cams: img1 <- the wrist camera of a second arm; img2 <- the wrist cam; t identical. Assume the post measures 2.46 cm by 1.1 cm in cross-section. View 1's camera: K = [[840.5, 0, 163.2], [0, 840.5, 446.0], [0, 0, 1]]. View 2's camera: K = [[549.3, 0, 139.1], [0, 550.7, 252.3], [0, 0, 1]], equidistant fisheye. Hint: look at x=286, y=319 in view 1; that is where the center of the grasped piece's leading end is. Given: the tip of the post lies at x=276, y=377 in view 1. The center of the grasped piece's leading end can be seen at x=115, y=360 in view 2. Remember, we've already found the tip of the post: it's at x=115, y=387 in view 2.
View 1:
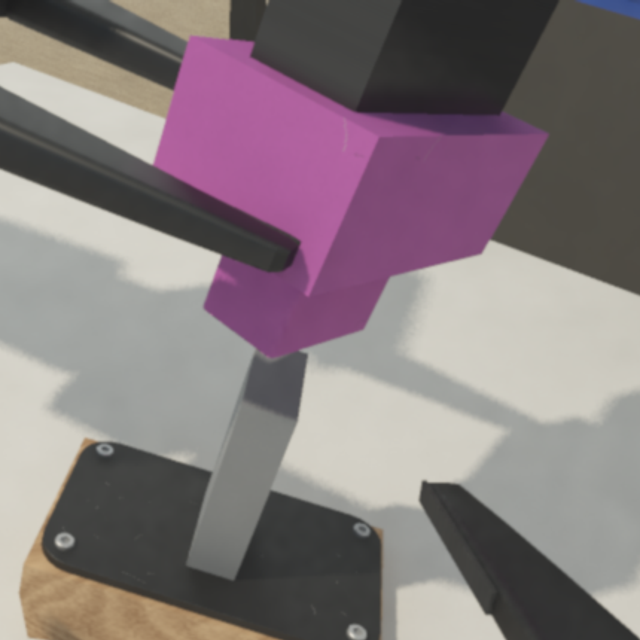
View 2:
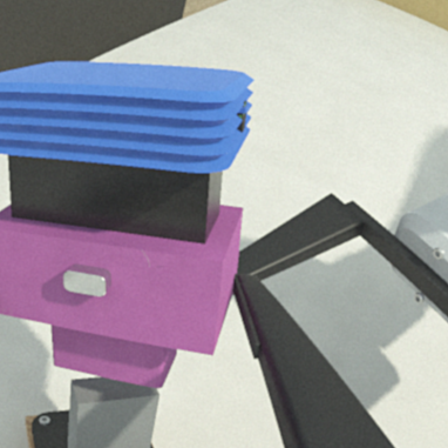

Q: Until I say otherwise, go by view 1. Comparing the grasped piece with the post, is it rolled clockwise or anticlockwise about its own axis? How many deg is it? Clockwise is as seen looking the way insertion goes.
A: Clockwise, 33.8°
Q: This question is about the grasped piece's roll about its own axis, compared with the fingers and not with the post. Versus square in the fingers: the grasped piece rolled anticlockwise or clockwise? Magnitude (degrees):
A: Clockwise, 17.1°
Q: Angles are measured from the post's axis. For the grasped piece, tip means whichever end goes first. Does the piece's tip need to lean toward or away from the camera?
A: It needs to lean away from the camera.
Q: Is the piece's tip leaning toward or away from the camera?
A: It's leaning toward the camera.
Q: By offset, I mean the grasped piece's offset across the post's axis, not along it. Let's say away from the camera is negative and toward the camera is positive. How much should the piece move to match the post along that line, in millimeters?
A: +1.2 mm
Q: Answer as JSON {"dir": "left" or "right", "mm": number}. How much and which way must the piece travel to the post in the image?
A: {"dir": "right", "mm": 2.1}
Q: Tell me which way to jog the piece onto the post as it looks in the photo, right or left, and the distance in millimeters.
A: Right, 2.1 millimeters
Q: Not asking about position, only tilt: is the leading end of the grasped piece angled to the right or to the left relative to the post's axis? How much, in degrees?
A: Left, 3.4°
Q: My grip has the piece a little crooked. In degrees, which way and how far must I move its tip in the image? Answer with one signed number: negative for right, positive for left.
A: -3.4°
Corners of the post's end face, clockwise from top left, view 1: x=257, y=338, x=308, y=353, x=298, y=421, x=241, y=404
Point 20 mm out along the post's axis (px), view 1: x=309, y=289
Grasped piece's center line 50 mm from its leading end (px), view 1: x=405, y=43
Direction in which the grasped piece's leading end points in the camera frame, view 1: [-0.28, 0.77, 0.58]
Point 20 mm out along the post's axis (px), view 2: x=121, y=333
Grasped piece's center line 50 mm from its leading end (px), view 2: x=116, y=188
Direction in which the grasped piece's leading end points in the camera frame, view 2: [-0.02, 0.91, 0.42]
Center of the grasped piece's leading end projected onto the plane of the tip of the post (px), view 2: x=112, y=392
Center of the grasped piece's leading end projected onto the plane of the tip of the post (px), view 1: x=267, y=371
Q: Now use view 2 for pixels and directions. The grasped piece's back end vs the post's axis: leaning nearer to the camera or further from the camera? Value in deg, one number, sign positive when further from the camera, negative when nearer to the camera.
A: 2.3
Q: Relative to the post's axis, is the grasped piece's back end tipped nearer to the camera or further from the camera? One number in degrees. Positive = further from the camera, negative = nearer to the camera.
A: 2.3
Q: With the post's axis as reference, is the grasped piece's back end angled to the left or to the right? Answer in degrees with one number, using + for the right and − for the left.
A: -5.0
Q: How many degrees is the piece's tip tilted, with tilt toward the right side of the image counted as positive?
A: 5.0°
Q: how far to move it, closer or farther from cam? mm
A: farther, 2.4 mm
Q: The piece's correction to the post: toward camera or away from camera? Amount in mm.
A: Away from camera, 2.4 mm.
